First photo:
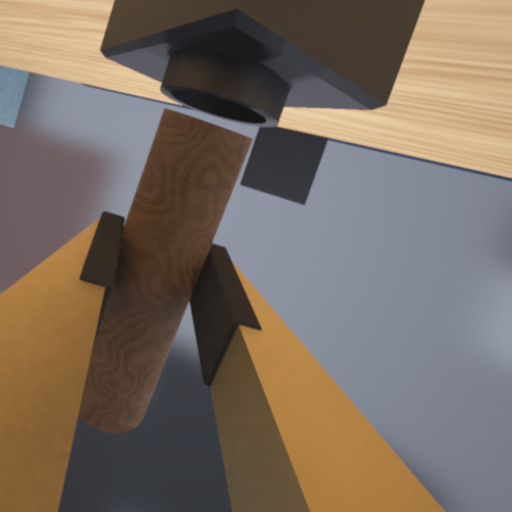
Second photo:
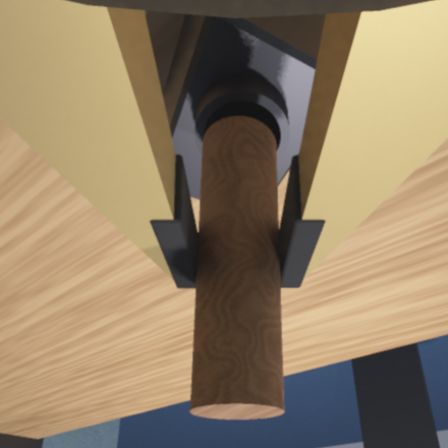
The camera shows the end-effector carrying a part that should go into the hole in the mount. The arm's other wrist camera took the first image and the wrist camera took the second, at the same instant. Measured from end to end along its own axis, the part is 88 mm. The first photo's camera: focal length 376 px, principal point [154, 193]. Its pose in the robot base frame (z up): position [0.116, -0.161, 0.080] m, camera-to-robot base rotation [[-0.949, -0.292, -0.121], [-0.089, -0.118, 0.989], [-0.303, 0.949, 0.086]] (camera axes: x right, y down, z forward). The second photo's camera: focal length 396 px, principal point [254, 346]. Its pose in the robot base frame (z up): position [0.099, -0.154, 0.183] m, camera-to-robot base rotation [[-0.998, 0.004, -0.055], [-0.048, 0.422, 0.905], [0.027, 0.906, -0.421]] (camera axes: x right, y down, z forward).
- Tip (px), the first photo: [208, 123]
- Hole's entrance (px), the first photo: [217, 107]
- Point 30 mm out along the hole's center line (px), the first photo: [182, 215]
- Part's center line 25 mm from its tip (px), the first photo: [176, 210]
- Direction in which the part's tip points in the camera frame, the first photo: [0.33, -0.93, -0.19]
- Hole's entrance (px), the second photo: [242, 138]
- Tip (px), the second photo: [239, 148]
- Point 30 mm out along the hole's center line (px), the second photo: [243, 205]
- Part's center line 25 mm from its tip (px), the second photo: [239, 210]
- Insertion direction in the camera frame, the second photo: [-0.03, -0.91, 0.42]
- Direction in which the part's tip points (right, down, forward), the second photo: [-0.01, -0.95, 0.32]
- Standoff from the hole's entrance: 4.7 mm
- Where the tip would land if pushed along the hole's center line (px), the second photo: [239, 138]
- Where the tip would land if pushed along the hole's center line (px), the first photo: [213, 106]
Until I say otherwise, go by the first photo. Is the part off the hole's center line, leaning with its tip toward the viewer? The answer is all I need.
Yes
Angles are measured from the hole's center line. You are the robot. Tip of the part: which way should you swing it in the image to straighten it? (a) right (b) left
b
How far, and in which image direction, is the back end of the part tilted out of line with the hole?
2° to the left
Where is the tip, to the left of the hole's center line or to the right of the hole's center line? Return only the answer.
Left
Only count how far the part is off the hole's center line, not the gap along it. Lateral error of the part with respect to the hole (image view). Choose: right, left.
Left
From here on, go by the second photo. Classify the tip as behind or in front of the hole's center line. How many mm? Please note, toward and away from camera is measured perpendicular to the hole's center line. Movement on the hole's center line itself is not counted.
0.0 mm
